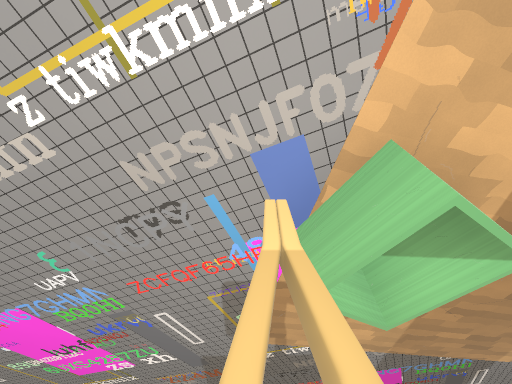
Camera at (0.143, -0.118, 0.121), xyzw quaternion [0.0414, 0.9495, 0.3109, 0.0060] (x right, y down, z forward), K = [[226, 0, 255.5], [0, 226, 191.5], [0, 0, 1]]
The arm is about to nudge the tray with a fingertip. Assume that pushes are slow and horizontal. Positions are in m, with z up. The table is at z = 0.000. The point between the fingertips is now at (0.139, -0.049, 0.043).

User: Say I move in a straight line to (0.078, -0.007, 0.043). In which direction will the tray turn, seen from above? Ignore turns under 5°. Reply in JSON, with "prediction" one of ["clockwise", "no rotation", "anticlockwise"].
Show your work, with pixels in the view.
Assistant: The push goes from (274, 211) to (387, 260).
In the view, it goes mostly right.
The center of mass is at (384, 238). Projected to the push's height, it's at (403, 267).
The push's line passes through the center of mass.
Pushing right, through the center of mass, slides it with almost no turn.
Answer: {"prediction": "no rotation"}
